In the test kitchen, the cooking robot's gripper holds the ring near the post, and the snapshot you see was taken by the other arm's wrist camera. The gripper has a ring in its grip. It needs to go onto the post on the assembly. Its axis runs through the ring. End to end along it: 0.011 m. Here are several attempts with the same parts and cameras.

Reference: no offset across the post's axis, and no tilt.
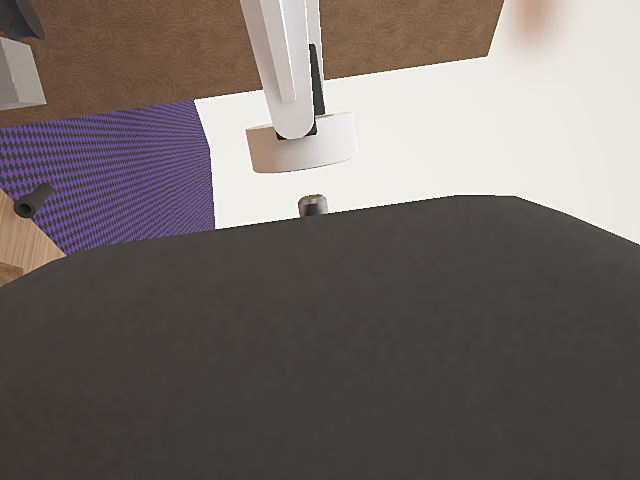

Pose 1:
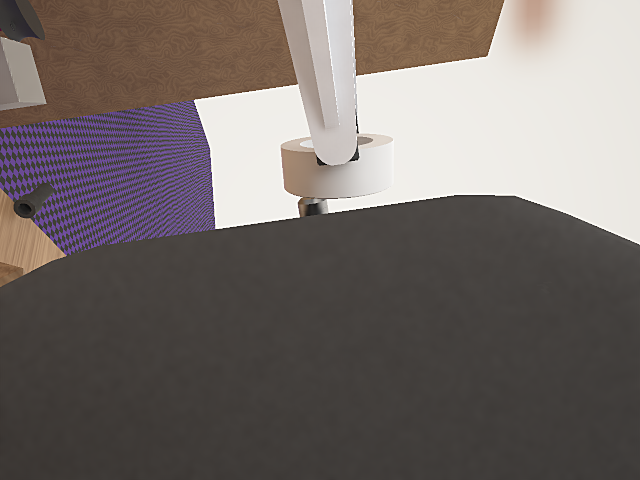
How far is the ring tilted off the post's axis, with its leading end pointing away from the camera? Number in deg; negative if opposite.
4

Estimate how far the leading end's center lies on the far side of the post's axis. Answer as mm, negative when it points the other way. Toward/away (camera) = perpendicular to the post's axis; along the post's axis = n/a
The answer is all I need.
-5.3

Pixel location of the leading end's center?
[338, 184]

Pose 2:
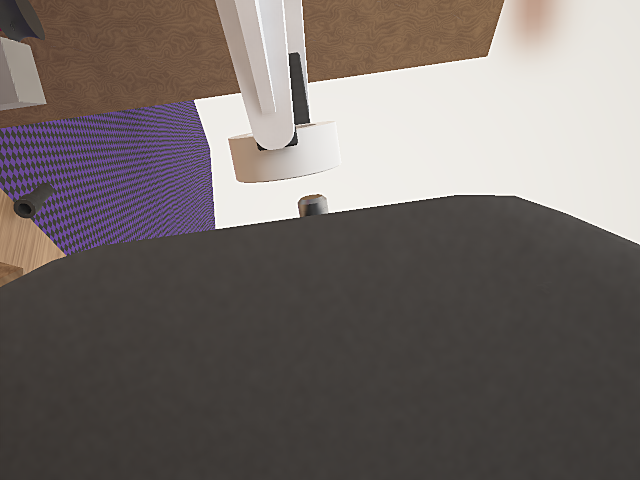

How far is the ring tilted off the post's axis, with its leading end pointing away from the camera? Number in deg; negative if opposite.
0

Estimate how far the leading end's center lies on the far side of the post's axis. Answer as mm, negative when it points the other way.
-0.3

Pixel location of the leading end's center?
[289, 171]

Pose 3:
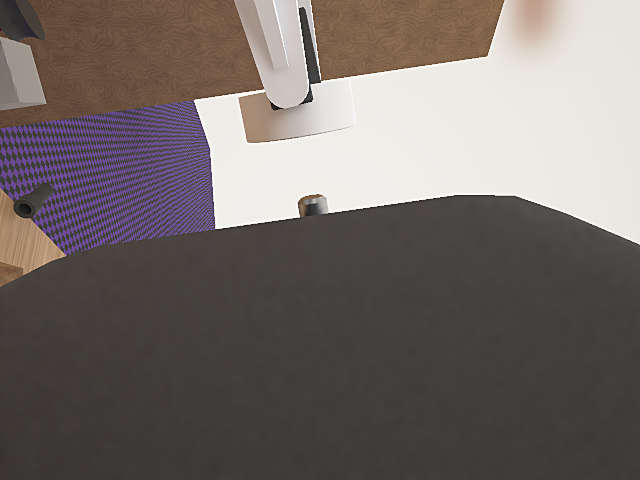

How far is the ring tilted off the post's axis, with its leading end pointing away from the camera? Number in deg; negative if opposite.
0

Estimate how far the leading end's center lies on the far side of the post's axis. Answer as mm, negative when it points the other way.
-3.0

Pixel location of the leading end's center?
[301, 133]

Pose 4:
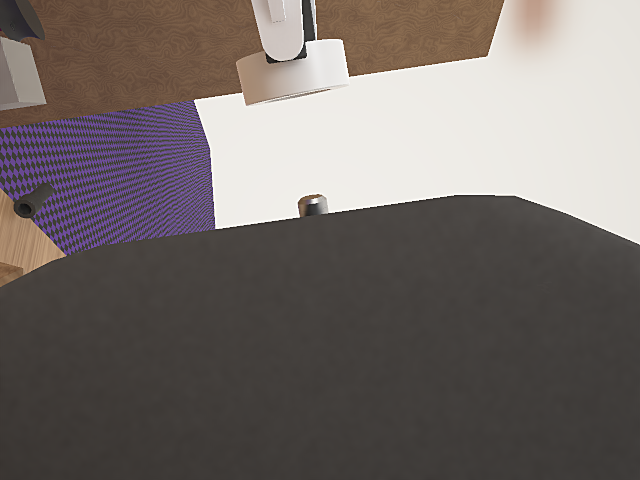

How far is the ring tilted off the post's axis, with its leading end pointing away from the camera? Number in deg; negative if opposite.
-1

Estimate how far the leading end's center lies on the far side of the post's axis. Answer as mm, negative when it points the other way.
5.1

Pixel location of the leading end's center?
[297, 95]
